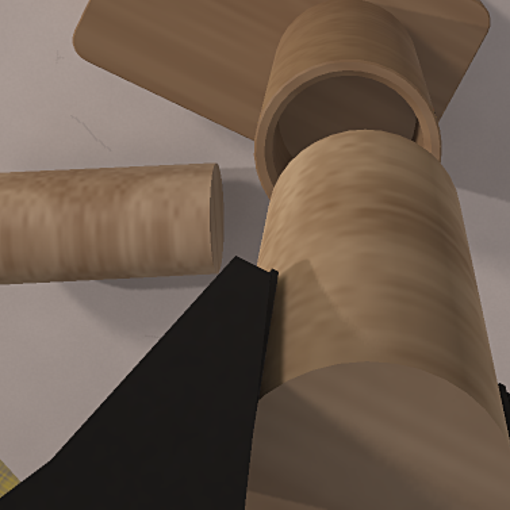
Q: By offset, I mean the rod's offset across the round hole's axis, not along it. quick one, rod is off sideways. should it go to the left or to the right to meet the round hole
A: to the left
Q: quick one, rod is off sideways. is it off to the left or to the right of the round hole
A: to the right
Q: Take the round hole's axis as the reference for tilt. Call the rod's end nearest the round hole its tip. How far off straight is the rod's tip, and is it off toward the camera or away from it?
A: 3°, toward the camera
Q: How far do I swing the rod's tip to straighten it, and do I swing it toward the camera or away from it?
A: 3°, away from the camera
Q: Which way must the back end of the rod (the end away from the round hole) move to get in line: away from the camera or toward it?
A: Toward it
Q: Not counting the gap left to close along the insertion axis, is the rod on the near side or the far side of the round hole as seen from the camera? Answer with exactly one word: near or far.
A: near
